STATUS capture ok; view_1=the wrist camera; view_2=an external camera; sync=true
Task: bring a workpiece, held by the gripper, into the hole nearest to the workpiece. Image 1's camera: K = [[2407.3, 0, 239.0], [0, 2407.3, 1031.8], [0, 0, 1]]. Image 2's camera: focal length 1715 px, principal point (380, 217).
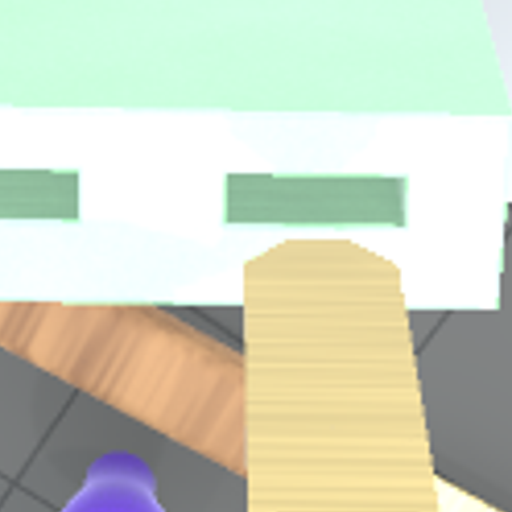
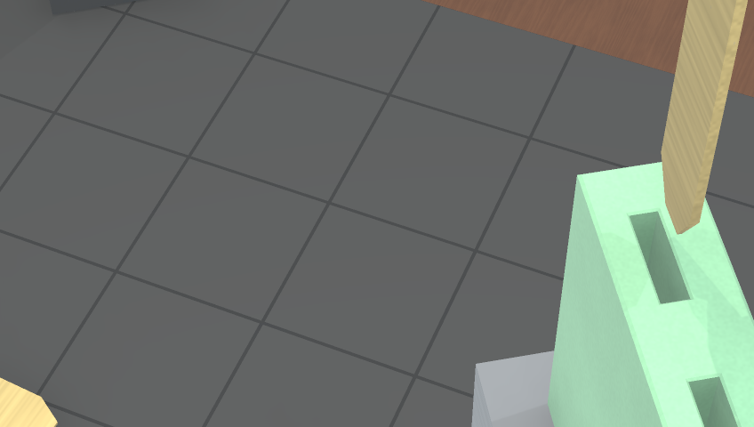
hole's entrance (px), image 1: (315, 201)
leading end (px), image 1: (318, 243)
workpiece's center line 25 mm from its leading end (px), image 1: (327, 337)
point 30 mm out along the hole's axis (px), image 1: (321, 307)
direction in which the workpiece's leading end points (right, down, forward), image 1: [0.00, -0.60, 0.80]
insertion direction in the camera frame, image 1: [0.01, -0.60, 0.80]
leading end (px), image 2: (673, 218)
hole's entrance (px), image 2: (659, 255)
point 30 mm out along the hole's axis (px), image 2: (683, 134)
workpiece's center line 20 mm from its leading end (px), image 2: (690, 135)
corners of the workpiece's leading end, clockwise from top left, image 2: (665, 204), (670, 203), (681, 233), (676, 234)
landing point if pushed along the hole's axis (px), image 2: (666, 253)
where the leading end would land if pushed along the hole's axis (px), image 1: (316, 213)
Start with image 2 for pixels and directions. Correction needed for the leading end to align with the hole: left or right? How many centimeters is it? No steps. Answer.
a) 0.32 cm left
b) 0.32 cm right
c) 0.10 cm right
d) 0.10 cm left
d
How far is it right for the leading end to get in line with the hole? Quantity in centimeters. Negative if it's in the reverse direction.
-0.10
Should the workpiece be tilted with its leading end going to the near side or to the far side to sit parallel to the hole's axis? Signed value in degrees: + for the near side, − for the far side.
-1
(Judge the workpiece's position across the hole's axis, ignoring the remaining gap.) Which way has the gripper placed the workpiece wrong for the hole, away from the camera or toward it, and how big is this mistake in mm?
Away from the camera, 0.7 mm.
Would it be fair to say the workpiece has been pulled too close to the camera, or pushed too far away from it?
pushed
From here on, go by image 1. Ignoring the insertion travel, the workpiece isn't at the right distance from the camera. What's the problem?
It's too far from the camera.
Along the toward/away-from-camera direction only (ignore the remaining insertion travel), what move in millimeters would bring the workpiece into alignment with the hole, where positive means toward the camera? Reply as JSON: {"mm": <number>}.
{"mm": 1.2}
